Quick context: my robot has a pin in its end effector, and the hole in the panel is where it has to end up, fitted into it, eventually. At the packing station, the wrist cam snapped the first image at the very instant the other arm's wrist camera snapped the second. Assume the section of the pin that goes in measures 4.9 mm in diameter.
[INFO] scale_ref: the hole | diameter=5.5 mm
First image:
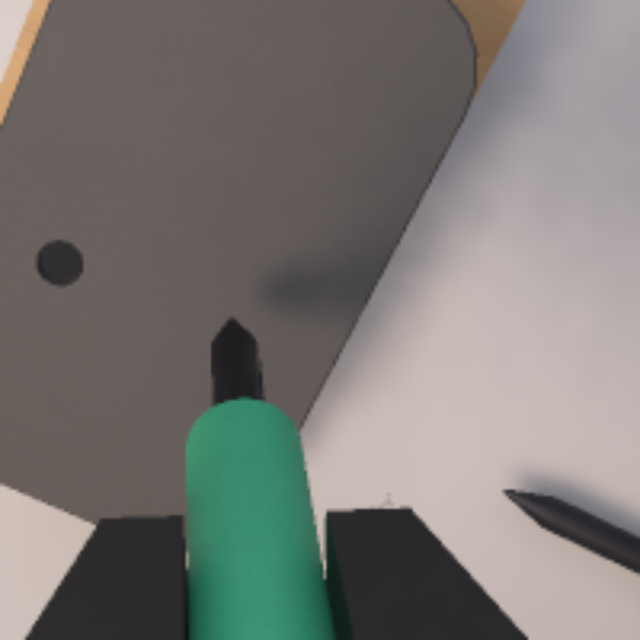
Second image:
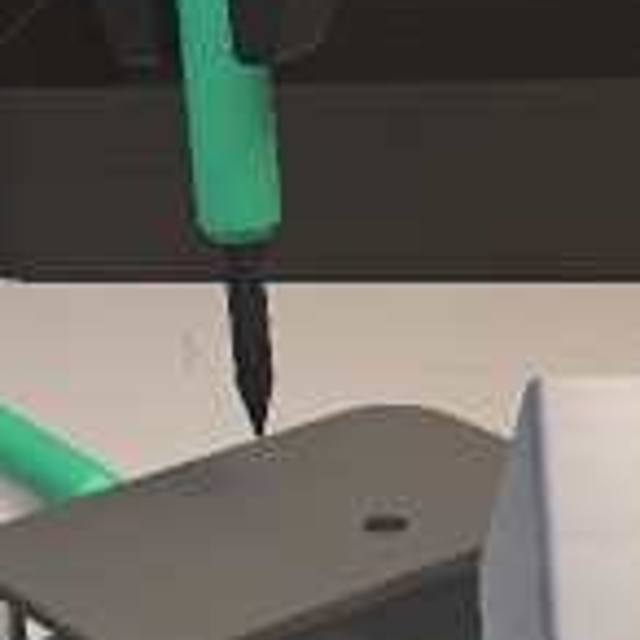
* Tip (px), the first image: (231, 320)
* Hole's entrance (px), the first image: (59, 263)
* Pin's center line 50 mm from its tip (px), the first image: (257, 593)
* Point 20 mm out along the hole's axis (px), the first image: (28, 324)
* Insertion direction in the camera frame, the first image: [0.12, -0.33, 0.94]
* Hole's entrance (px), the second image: (385, 524)
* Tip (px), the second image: (259, 437)
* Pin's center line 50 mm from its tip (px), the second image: (224, 50)
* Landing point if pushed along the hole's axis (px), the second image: (262, 486)
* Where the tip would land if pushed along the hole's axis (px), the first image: (234, 299)
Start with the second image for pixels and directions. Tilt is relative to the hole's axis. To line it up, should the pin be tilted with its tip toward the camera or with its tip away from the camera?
Tilt it 5° with its tip away from the camera.
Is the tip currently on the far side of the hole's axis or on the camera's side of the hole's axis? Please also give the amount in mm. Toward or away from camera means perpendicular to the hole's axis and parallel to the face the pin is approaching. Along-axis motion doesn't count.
Far side, 13.3 mm
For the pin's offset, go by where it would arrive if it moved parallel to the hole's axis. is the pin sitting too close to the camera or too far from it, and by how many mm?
too far from the camera, 13.3 mm
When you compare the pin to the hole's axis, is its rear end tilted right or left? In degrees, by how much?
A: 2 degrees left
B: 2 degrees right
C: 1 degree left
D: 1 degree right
A
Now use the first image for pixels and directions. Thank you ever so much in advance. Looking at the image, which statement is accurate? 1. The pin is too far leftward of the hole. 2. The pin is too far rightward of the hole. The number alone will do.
2
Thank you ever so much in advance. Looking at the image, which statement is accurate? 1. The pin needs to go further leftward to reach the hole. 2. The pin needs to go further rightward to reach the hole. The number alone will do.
1
